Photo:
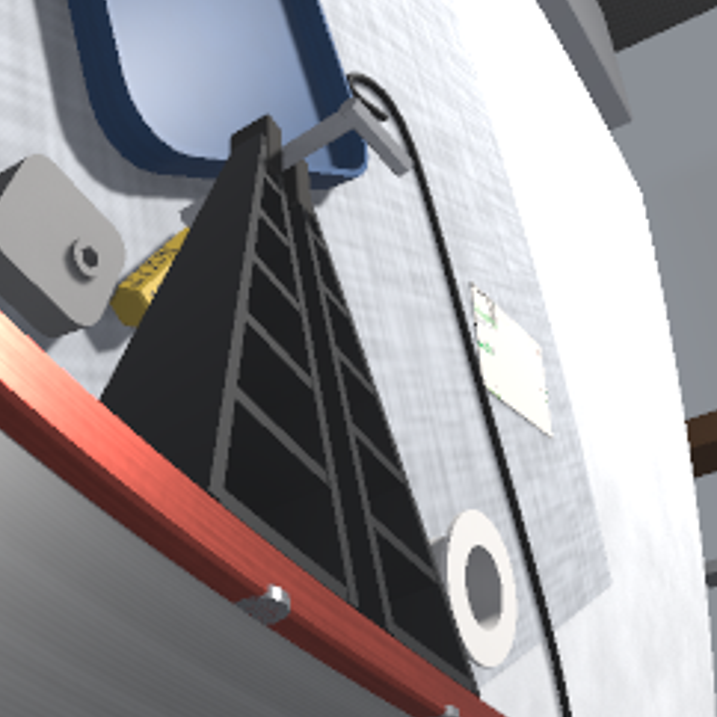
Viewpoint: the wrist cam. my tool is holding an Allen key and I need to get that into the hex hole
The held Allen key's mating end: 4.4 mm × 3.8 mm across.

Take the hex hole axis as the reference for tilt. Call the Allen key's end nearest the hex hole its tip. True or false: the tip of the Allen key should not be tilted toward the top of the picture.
False
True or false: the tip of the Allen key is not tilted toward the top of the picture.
True
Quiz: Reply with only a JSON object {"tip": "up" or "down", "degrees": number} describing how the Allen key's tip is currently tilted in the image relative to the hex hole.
{"tip": "down", "degrees": 6}
